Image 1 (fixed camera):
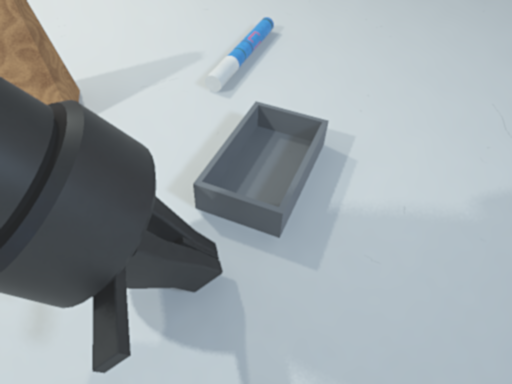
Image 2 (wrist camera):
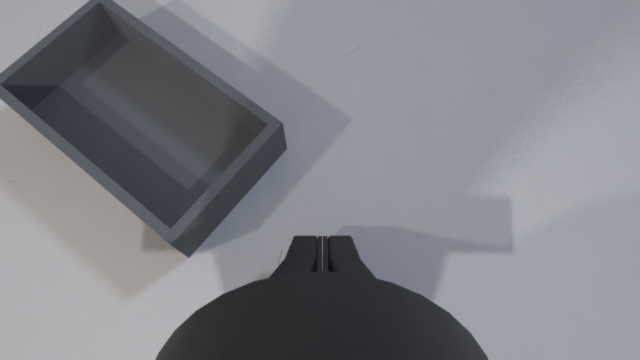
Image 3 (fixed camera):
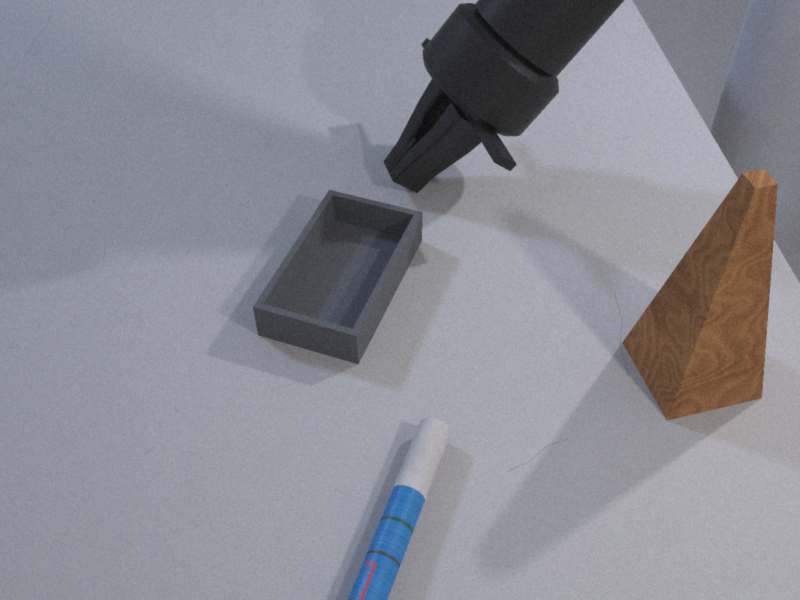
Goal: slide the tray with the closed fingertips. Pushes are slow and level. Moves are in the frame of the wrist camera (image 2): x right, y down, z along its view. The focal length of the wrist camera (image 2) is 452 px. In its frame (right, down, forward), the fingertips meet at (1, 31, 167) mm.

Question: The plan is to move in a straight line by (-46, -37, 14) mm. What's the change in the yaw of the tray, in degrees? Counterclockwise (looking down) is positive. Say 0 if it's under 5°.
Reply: 0

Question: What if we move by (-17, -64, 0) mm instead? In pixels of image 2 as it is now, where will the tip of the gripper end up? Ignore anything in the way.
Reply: (277, 88)

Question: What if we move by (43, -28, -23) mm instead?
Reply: (457, 187)
